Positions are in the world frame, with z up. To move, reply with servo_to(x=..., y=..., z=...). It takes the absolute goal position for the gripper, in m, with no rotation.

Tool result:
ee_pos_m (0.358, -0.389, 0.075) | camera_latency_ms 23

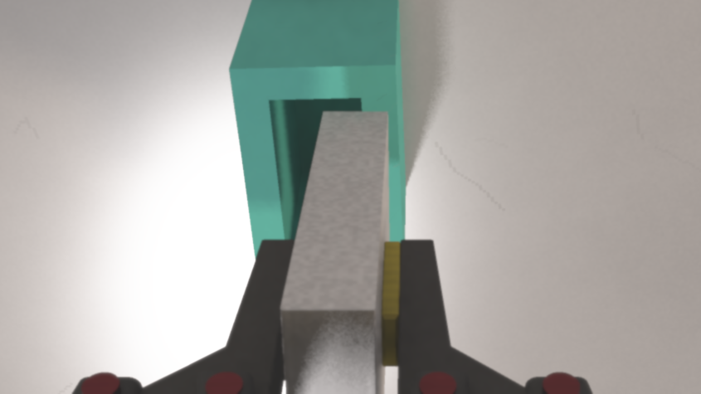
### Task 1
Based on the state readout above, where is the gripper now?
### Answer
(0.358, -0.389, 0.075)

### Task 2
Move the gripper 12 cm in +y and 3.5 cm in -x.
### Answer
servo_to(x=0.323, y=-0.269, z=0.075)
